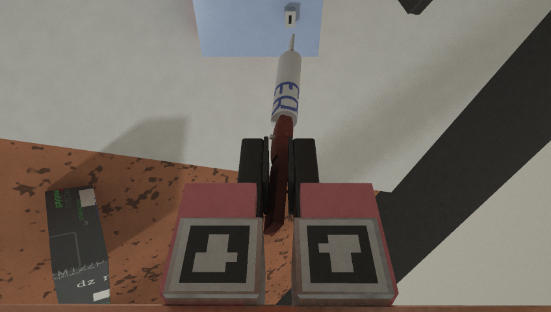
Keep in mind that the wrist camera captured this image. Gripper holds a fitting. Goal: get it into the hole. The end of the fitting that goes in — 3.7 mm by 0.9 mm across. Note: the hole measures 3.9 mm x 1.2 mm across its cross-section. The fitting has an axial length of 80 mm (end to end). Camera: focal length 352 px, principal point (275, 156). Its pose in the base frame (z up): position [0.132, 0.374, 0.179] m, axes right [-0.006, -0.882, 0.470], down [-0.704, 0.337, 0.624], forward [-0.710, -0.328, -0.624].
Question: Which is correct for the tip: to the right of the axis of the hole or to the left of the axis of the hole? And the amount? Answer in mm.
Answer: right, 0.5 mm
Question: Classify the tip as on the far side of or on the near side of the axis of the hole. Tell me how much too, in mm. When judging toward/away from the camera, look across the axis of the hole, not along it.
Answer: near side, 3.6 mm
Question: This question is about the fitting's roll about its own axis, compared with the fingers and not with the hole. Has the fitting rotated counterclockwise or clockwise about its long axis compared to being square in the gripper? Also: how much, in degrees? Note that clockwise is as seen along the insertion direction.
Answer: Hard to tell from this view: probably between 30° clockwise and 0°. I'd look again from closer, or from another side.
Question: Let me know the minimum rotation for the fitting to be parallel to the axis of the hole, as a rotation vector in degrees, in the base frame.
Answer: [5, 9, -5]
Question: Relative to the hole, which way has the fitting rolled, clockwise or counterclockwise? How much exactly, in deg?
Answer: Can't tell exactly from this view: probably between 44° clockwise and 15° clockwise. I'd look again from closer, or from another side.
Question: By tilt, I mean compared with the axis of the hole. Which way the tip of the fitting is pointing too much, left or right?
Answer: It points too much to the right.
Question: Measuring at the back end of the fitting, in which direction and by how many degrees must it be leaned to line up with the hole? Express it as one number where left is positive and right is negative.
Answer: -6°
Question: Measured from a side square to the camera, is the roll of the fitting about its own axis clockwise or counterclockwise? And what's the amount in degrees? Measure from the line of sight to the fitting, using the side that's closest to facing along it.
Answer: Unclear from this view: probably between 31° clockwise and 2° clockwise. A closer look or another angle would help.
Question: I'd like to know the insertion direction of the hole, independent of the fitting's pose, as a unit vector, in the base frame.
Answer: [0.00, -0.48, -0.88]
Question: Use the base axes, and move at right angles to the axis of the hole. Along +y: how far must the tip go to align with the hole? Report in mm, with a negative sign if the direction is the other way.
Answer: 0.1
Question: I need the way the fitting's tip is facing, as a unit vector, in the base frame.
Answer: [0.18, -0.54, -0.82]
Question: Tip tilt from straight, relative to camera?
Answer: 10° toward the camera.
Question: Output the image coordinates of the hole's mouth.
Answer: (290, 19)
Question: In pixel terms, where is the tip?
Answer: (292, 37)
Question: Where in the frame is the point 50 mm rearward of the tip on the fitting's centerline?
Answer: (282, 138)
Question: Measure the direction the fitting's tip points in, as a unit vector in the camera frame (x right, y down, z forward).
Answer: [0.09, -0.82, 0.56]
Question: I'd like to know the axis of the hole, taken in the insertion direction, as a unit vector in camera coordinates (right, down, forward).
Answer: [0.01, -0.71, 0.70]
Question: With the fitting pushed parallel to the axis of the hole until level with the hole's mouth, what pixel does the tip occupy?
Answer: (290, 11)
